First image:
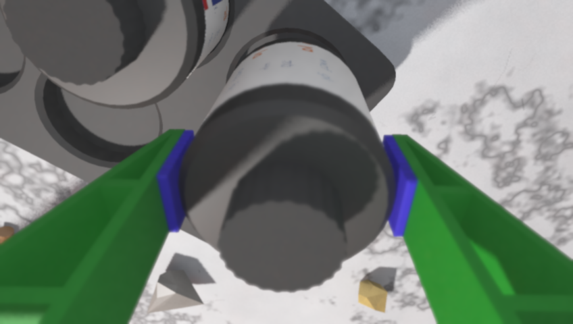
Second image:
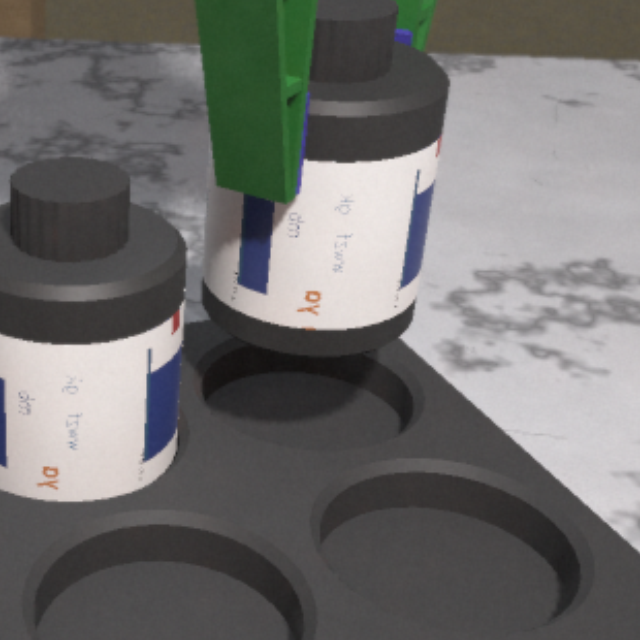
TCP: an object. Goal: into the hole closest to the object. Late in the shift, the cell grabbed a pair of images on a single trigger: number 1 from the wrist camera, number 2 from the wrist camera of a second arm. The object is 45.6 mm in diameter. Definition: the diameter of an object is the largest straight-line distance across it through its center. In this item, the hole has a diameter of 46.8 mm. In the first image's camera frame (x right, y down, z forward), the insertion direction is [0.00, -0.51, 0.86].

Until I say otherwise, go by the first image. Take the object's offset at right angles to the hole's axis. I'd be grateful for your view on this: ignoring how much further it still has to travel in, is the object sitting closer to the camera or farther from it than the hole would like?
closer
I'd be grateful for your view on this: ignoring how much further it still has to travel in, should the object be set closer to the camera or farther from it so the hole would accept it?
farther
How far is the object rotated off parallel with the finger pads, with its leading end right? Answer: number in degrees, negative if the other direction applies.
2
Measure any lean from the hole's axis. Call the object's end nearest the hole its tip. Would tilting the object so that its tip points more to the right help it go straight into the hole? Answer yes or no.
no
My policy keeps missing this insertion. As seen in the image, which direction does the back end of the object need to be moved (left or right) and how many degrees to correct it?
Right, 2 degrees
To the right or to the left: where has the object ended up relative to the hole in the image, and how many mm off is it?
To the right, 2 mm
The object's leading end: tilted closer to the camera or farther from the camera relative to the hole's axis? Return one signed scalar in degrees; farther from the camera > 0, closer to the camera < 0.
-1
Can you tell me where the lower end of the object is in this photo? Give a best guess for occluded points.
(293, 104)
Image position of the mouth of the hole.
(289, 94)
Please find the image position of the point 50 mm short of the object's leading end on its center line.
(286, 191)
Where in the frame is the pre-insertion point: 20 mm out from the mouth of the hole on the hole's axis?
(288, 115)
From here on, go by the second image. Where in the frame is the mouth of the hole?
(307, 385)
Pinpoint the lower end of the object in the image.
(305, 307)
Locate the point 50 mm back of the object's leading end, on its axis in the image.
(328, 89)
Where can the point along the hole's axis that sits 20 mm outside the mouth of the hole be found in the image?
(316, 306)
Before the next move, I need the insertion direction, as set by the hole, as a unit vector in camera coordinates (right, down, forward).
[0.00, 0.88, 0.48]
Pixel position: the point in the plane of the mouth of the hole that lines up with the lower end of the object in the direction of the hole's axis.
(297, 377)
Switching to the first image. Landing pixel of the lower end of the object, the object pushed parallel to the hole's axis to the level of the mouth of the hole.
(293, 87)
